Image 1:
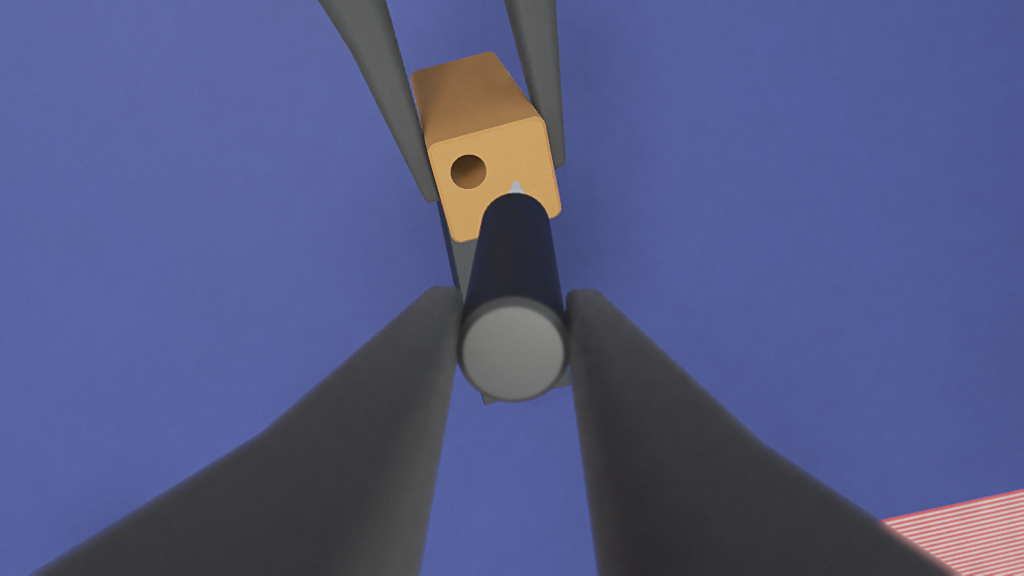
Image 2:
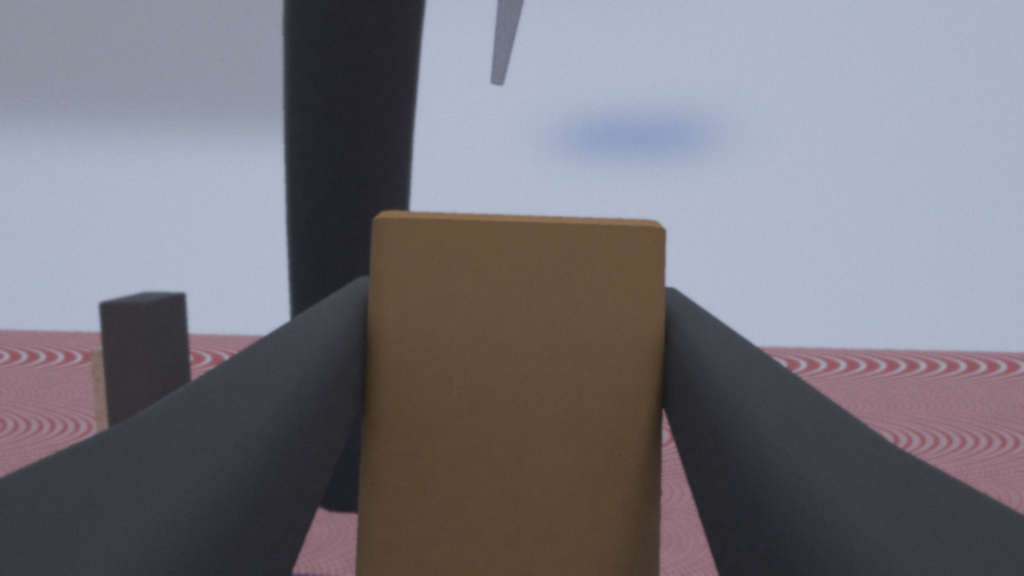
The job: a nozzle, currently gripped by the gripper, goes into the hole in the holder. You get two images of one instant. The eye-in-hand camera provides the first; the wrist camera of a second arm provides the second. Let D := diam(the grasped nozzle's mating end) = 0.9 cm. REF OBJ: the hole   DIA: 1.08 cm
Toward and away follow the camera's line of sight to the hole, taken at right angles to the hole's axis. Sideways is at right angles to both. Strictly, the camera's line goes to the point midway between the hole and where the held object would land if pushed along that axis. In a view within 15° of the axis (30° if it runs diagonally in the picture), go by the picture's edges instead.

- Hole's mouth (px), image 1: (468, 171)
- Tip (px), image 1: (516, 184)
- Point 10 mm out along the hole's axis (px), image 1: (472, 184)
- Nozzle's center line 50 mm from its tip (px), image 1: (515, 227)
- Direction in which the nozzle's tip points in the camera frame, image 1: [0.01, -0.32, 0.95]
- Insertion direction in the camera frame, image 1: [-0.17, -0.48, 0.86]
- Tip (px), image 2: (496, 84)
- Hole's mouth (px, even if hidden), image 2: (577, 230)
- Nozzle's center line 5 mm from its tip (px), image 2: (503, 45)
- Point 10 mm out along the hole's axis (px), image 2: (579, 154)
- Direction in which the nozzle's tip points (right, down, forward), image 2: [-0.17, 0.97, 0.15]
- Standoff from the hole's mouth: 19.0 mm
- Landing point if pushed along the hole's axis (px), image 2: (491, 226)
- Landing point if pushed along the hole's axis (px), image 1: (504, 160)
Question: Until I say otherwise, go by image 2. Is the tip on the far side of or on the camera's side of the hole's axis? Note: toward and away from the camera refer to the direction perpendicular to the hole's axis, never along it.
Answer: Camera's side
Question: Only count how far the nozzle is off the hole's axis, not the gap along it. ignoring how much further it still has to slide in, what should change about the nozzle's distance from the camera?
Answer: make it farther
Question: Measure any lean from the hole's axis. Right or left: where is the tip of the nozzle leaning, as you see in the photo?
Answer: left
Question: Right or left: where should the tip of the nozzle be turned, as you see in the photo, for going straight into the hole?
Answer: right
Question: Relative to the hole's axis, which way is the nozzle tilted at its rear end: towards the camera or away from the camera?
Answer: Towards
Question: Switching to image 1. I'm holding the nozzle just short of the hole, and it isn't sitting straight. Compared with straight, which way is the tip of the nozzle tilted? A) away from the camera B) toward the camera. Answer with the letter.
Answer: A
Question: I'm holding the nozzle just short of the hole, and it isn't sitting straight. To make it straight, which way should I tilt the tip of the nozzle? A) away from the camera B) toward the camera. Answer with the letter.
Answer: B
